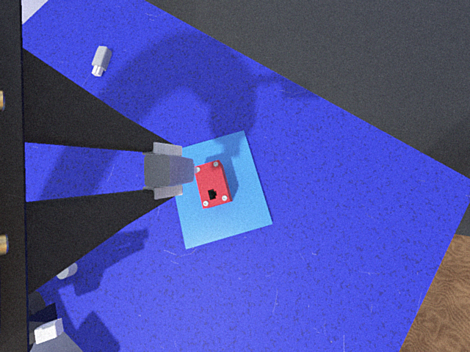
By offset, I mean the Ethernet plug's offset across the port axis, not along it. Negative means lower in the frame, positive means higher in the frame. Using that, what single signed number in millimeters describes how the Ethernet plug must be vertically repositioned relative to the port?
-16.5 mm
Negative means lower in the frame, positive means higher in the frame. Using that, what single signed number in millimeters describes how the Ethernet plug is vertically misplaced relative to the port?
+16.5 mm
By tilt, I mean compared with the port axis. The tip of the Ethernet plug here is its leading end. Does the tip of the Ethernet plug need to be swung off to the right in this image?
Yes.
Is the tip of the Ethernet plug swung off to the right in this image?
No.
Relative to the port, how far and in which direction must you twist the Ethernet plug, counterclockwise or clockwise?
Twist it 15.6° counterclockwise.
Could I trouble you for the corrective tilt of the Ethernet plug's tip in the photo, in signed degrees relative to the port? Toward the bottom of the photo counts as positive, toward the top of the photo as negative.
+11.2°
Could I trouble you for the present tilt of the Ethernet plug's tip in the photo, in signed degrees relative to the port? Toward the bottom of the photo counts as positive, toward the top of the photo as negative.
-11.2°
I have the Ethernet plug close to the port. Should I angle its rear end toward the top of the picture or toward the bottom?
Top
